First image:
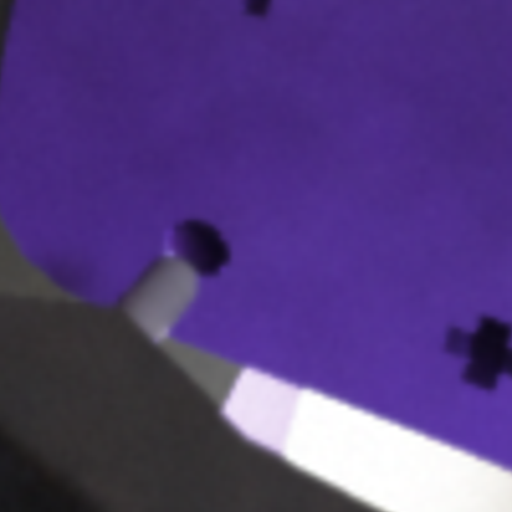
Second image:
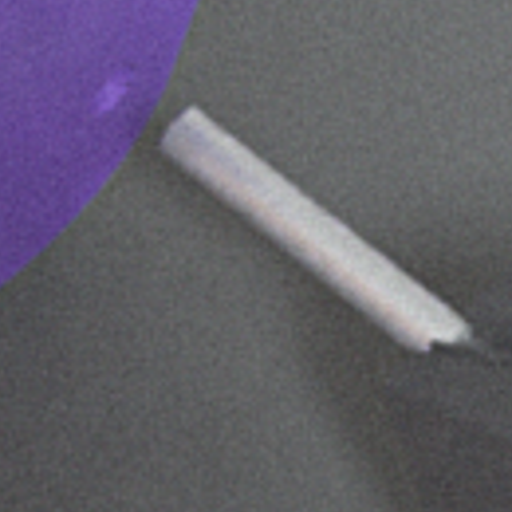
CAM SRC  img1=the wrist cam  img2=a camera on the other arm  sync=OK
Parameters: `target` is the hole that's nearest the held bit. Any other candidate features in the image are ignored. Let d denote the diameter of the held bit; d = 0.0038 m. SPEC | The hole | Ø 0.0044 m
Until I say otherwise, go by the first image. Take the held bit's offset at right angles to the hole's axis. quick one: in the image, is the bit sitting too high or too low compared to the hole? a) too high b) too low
b
